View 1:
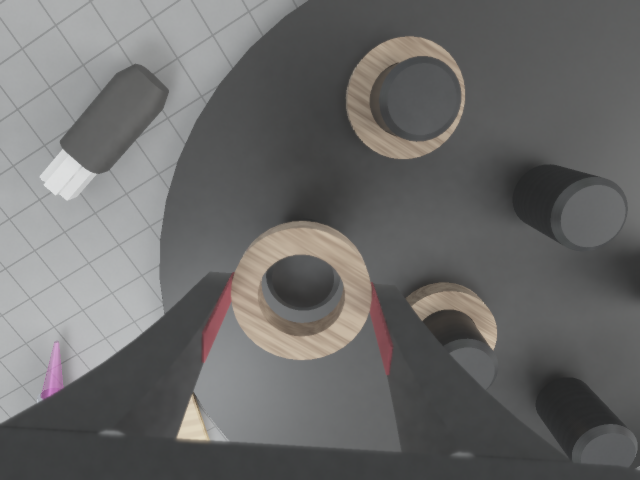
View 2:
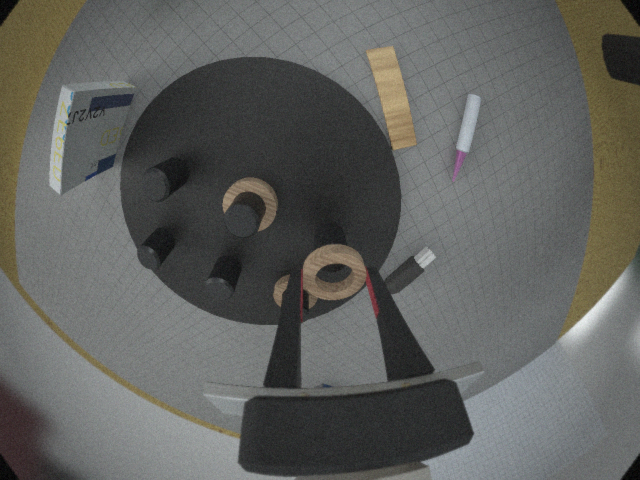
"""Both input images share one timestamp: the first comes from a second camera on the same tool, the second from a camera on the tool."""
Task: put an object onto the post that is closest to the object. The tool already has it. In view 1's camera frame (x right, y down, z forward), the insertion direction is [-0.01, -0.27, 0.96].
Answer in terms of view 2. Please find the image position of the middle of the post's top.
[332, 260]
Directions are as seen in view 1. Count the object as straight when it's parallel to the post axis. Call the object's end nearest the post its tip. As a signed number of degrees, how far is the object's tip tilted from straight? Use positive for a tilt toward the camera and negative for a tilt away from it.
-2°
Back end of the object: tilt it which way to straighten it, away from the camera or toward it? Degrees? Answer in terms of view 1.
Away from the camera, 2°
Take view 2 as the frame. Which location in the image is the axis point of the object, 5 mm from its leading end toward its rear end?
[334, 274]
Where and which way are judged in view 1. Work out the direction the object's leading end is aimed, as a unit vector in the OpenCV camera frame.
[-0.01, -0.24, 0.97]
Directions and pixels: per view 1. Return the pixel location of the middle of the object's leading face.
[302, 285]
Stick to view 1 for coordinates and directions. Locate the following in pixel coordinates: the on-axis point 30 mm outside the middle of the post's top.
[299, 326]
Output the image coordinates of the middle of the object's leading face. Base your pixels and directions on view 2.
[333, 269]
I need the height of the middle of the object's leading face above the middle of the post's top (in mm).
7 mm
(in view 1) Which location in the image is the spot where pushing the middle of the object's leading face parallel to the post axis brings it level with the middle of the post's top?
[303, 275]
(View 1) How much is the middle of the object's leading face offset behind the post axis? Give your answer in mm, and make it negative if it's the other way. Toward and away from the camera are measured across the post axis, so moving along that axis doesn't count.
-1
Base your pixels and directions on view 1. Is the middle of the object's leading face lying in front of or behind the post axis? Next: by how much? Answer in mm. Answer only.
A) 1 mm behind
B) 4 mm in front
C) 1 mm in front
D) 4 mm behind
C
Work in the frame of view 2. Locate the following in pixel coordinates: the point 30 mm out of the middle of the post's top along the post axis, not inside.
[337, 293]
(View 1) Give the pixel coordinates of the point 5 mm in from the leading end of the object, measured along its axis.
[301, 291]
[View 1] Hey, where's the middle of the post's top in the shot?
[303, 279]
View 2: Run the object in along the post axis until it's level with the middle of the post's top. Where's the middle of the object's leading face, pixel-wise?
[332, 262]
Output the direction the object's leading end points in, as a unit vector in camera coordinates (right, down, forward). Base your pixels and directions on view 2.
[-0.04, -0.56, 0.83]
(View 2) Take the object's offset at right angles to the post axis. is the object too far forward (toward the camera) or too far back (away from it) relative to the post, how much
too far back, 1 mm
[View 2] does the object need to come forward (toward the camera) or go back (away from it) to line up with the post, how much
forward, 1 mm
